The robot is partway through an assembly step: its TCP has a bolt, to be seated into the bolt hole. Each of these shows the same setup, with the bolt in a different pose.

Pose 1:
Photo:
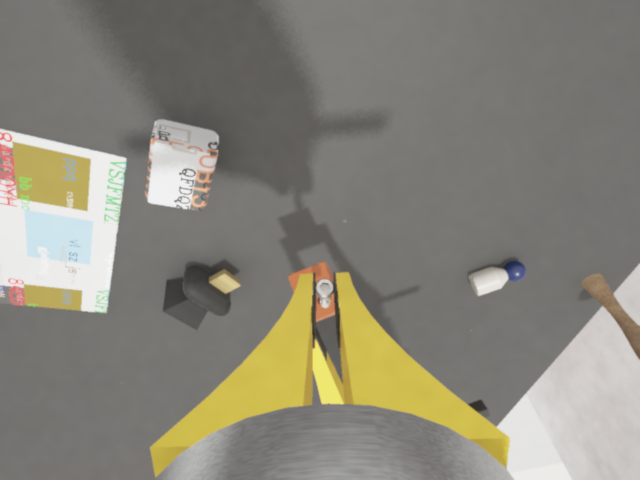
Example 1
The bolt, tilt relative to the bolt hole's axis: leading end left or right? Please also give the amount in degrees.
7.2° left
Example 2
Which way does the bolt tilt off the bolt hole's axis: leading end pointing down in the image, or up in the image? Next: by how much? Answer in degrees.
9.4° down
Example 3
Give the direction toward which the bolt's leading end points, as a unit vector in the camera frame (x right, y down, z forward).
[0.02, 0.33, 0.94]

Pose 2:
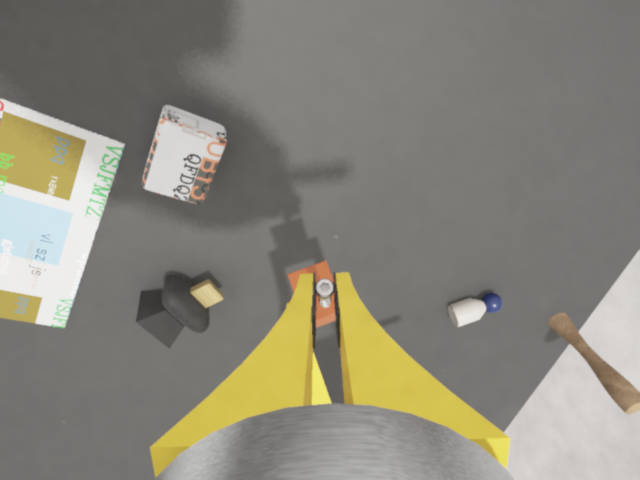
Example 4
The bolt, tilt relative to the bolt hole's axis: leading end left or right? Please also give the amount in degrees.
0.0°
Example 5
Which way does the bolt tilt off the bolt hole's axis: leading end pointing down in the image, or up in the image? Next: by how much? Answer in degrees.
0.0°
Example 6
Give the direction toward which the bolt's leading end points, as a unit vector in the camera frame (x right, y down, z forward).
[0.02, 0.33, 0.94]

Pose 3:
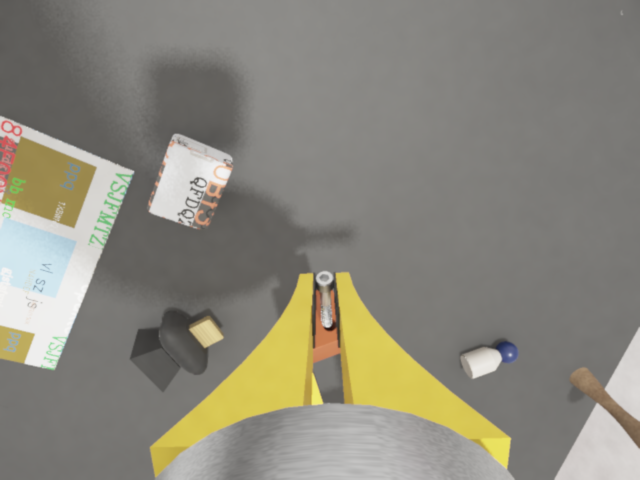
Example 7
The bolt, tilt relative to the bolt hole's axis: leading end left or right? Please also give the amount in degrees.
0.5° right
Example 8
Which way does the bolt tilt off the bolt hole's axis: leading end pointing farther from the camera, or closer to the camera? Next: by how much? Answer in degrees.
13.5° closer
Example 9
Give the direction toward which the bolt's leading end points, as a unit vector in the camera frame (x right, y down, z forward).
[0.04, 0.69, 0.72]

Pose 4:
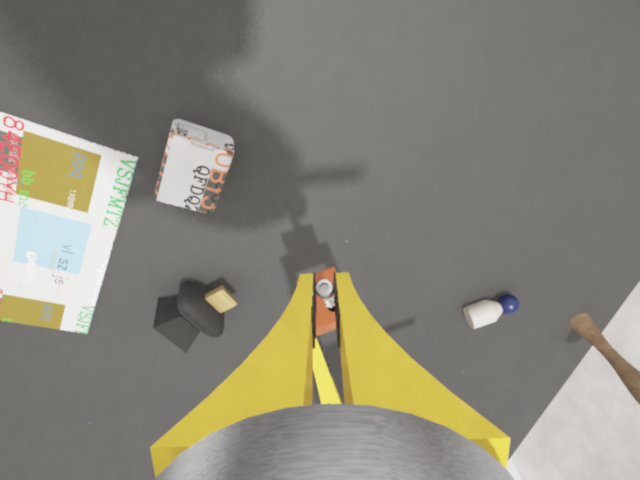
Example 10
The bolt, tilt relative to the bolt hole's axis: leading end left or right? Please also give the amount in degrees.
1.4° right
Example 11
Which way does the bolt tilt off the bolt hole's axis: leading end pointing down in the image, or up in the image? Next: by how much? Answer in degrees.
0.0°
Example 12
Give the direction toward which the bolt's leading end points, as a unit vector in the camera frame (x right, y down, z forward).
[0.10, 0.33, 0.94]

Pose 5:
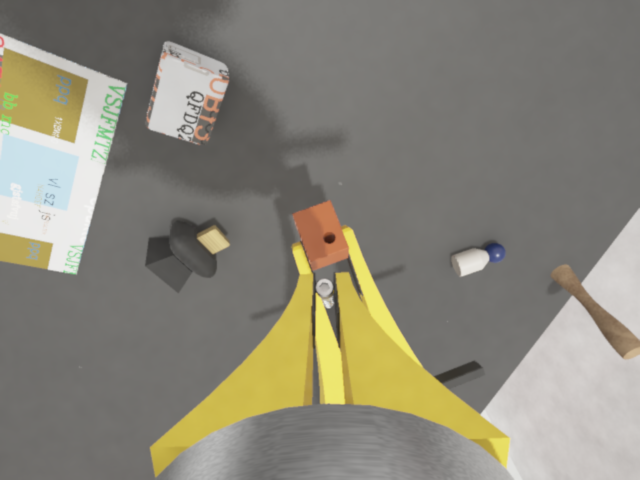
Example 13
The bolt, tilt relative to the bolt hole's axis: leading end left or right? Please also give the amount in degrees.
2.0° right
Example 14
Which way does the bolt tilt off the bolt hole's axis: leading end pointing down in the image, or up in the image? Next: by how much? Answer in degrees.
4.8° down
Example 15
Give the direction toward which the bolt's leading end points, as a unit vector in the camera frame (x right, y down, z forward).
[0.07, 0.34, 0.94]

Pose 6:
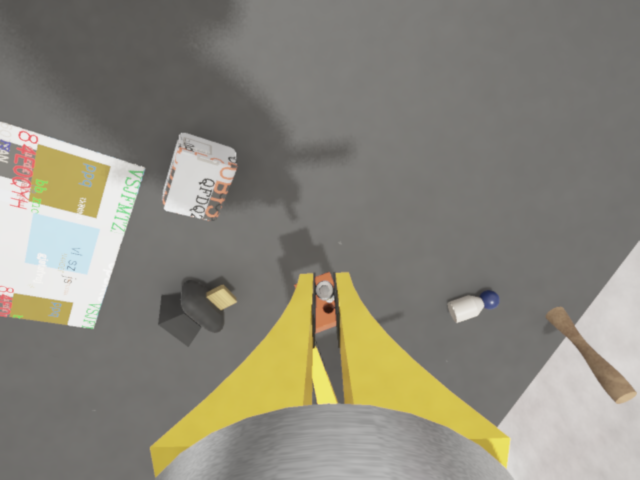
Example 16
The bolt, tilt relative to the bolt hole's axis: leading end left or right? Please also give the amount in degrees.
2.3° right
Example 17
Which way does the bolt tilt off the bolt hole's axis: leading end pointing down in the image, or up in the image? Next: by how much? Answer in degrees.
3.8° up
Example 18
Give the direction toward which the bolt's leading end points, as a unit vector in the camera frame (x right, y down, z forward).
[0.08, 0.23, 0.97]

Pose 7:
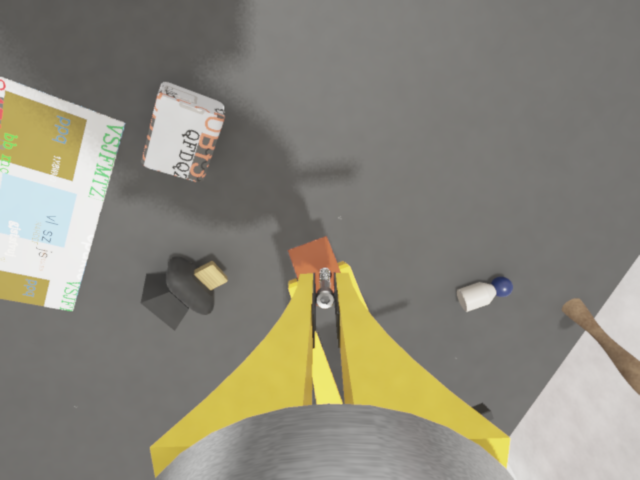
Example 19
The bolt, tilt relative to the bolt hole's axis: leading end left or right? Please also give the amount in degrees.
2.3° left
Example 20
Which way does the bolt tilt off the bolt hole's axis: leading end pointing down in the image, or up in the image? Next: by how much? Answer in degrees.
34.6° up
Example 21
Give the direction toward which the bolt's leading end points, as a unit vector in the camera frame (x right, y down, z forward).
[0.01, -0.26, 0.97]

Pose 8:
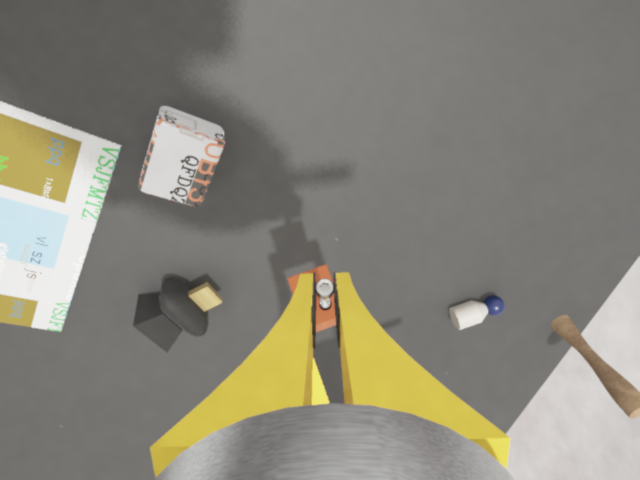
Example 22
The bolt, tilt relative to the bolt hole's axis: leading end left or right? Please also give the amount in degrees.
0.0°
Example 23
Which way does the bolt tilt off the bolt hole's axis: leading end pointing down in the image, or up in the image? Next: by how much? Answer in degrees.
0.0°
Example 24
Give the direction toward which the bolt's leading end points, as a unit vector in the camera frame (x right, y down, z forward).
[0.02, 0.33, 0.94]
